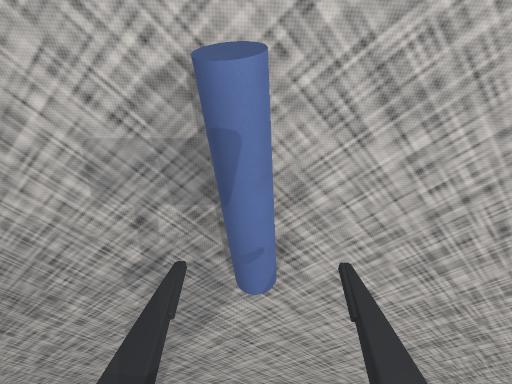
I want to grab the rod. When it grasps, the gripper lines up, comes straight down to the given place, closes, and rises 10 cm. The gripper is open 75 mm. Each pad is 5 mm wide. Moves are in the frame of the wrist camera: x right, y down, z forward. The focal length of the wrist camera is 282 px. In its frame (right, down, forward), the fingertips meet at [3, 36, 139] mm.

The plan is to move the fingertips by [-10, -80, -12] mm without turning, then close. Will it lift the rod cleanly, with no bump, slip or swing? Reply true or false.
true
